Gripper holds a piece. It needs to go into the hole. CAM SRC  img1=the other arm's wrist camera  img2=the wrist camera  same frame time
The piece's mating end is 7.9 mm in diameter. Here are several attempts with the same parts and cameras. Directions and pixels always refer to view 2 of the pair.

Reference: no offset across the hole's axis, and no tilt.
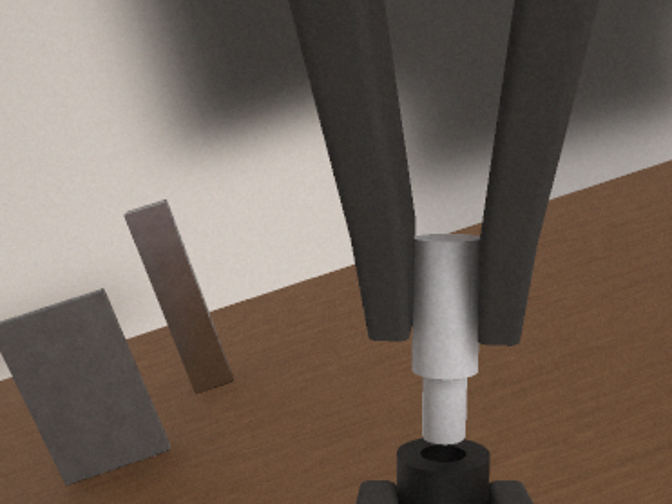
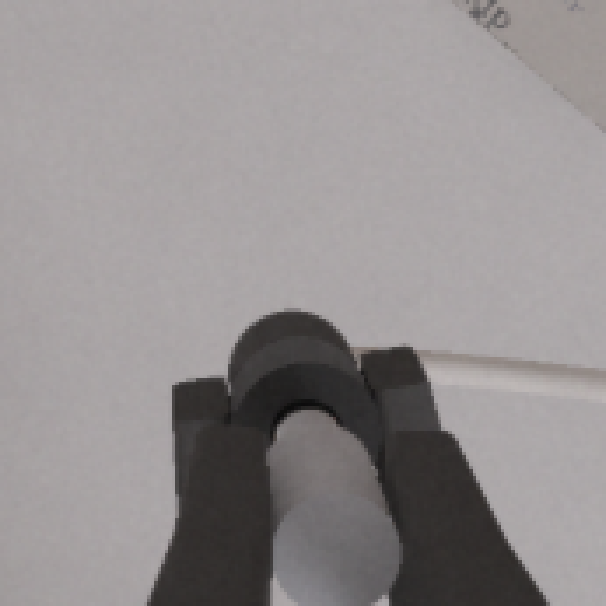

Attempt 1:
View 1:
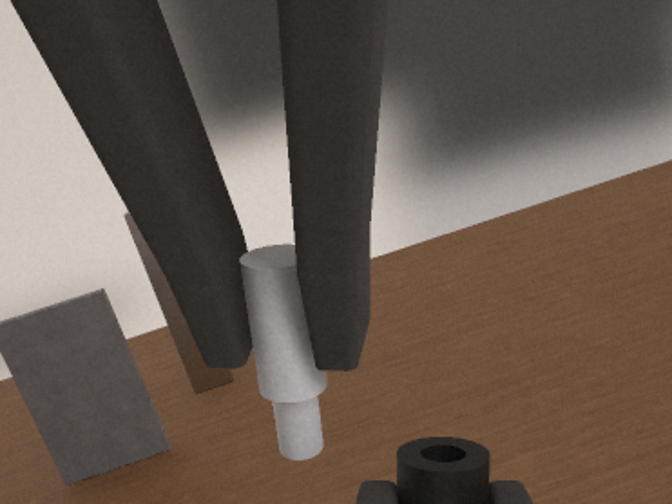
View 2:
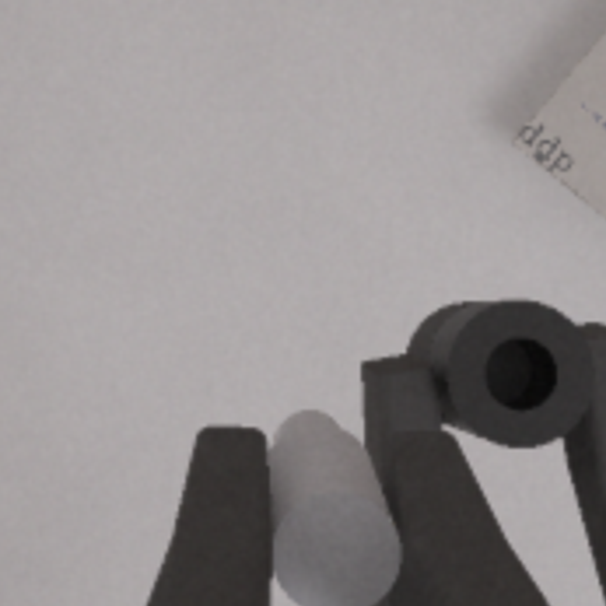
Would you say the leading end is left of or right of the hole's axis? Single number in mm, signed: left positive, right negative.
25
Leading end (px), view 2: (308, 442)
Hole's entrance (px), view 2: (521, 374)
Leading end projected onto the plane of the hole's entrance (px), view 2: (306, 441)
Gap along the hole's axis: 2 mm

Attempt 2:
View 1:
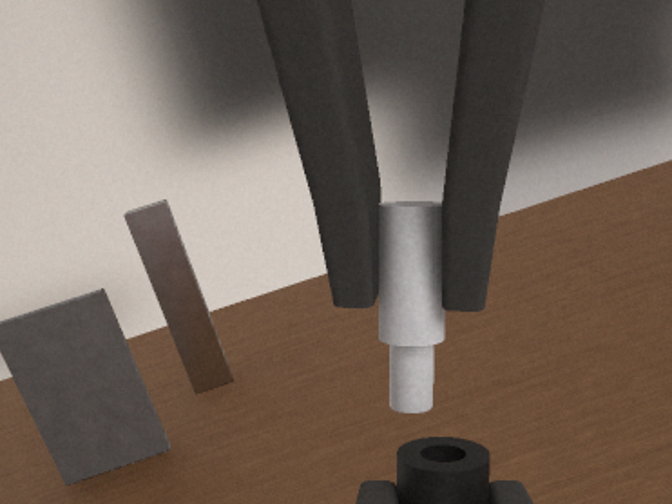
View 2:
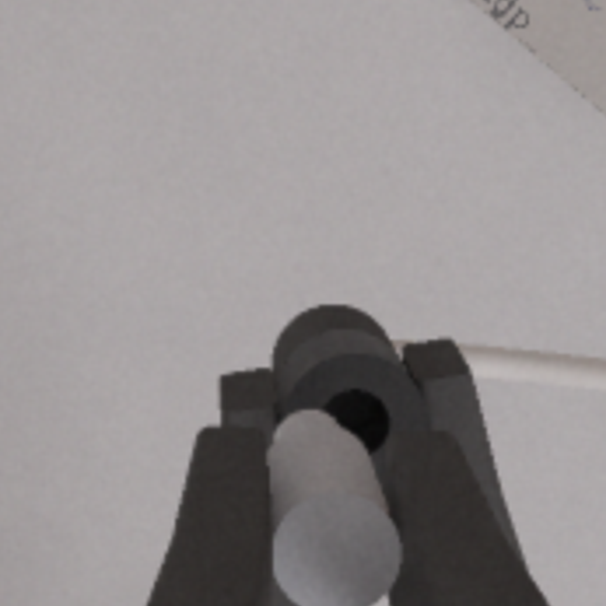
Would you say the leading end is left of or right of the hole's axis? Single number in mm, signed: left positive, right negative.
6
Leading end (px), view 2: (308, 442)
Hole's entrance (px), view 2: (354, 423)
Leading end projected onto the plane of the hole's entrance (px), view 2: (303, 422)
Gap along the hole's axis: 9 mm

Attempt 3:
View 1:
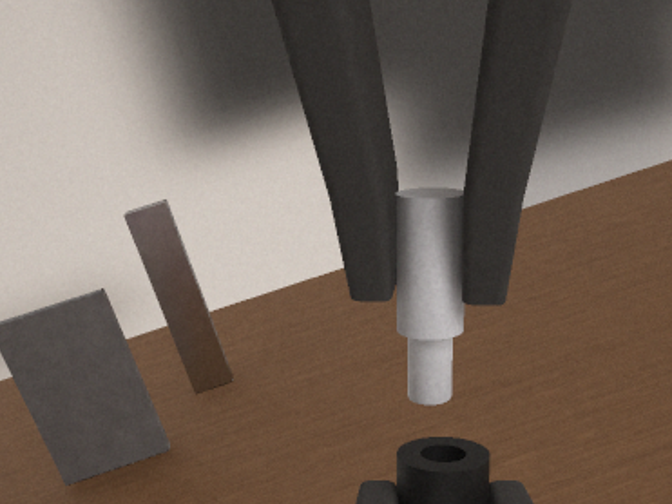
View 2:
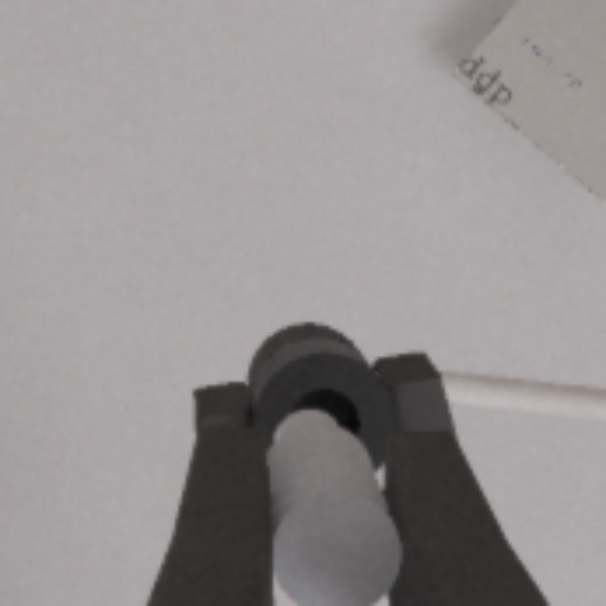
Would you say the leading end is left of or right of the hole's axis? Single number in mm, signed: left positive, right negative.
3
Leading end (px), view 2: (308, 442)
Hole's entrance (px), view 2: (325, 423)
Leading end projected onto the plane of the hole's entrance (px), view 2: (302, 425)
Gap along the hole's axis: 11 mm

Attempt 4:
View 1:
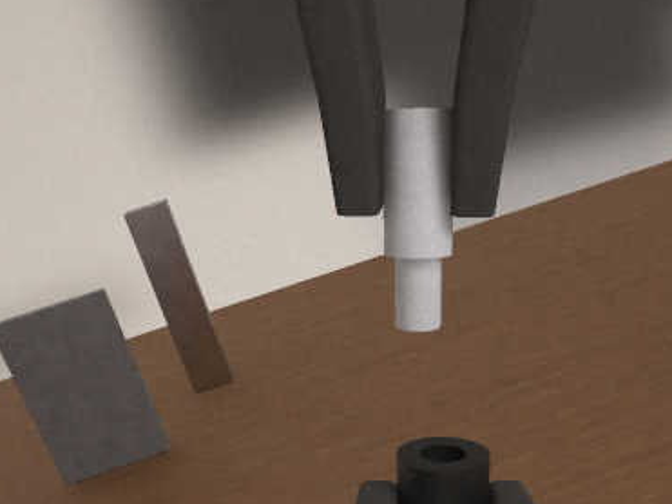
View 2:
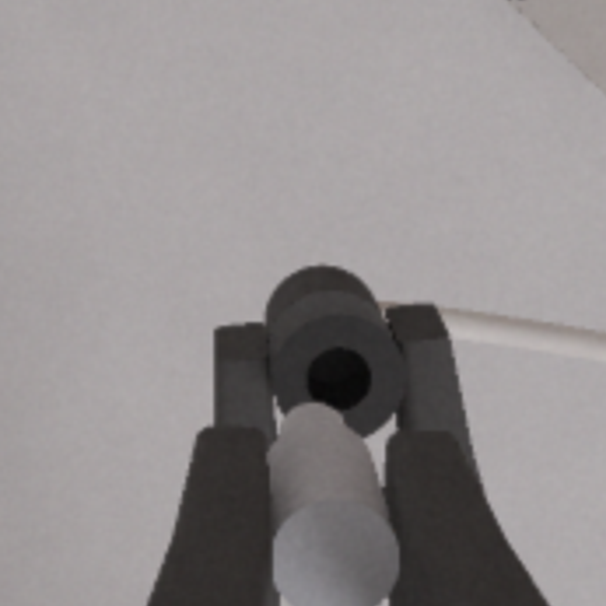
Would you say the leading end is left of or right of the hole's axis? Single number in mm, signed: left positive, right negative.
5
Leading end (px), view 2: (312, 435)
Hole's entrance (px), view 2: (338, 379)
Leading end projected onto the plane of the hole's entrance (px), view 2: (300, 377)
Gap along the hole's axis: 24 mm

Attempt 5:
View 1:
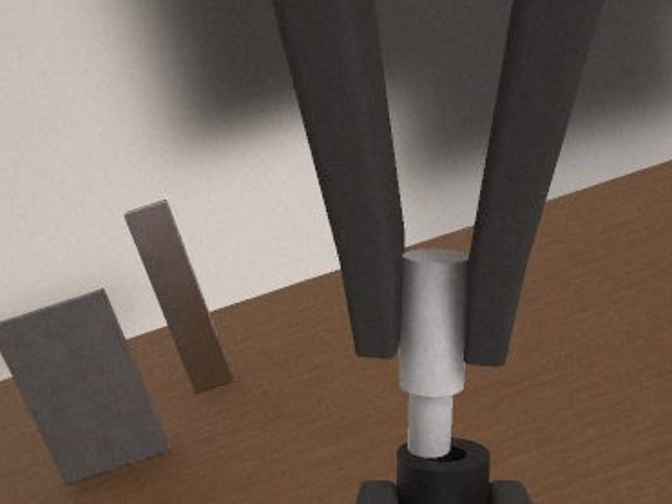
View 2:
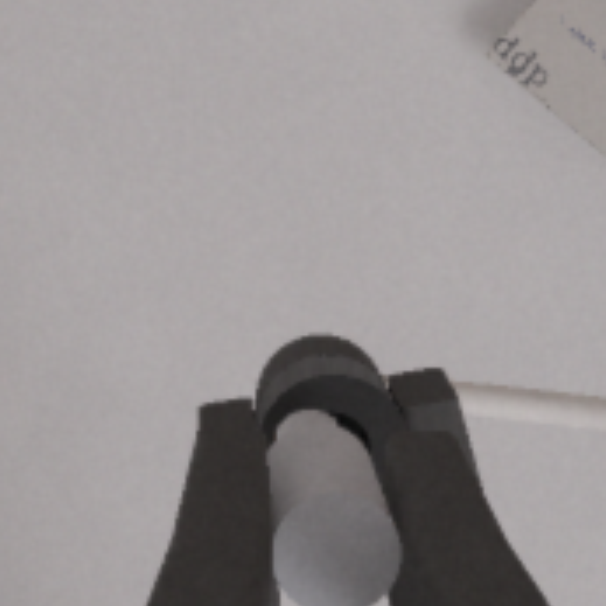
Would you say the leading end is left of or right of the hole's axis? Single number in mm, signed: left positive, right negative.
3
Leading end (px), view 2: (308, 442)
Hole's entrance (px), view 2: (333, 449)
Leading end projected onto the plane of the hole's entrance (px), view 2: (308, 442)
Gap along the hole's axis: 0 mm
